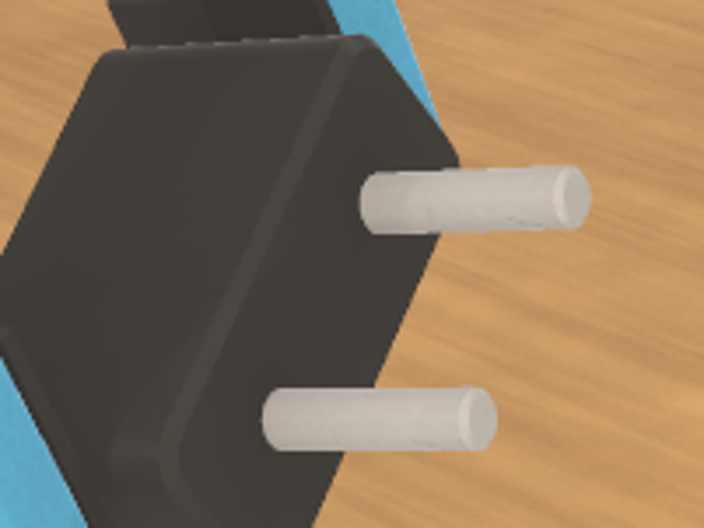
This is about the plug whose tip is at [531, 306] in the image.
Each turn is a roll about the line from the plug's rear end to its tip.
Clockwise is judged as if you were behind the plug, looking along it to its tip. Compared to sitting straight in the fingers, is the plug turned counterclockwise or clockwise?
Clockwise
